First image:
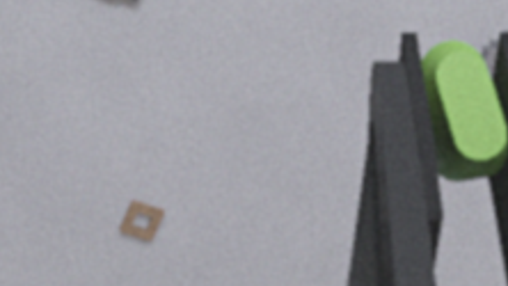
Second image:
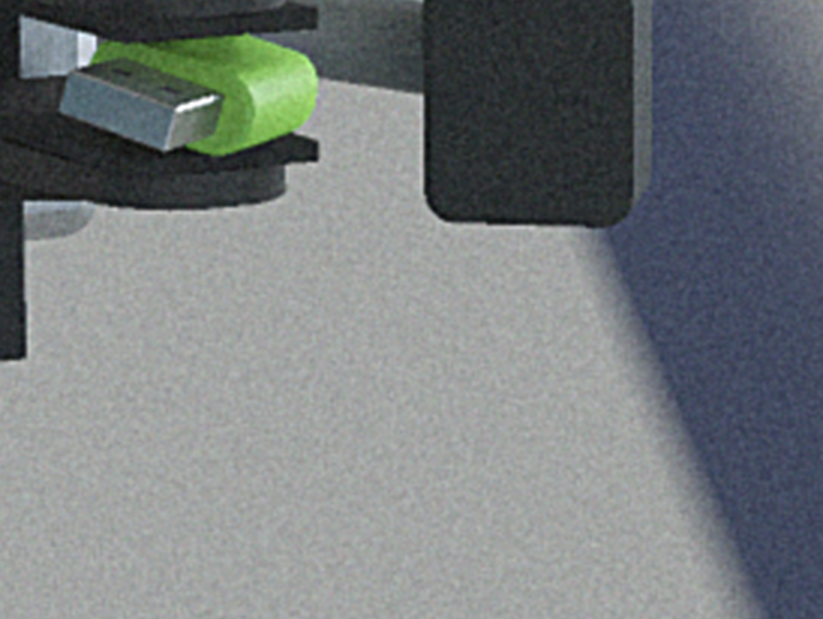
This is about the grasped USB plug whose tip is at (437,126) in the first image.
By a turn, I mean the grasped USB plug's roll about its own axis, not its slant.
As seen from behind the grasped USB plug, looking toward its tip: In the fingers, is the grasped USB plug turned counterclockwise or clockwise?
Counterclockwise
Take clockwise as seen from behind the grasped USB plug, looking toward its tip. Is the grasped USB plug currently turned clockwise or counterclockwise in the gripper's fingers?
Counterclockwise
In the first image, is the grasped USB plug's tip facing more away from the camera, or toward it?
Away
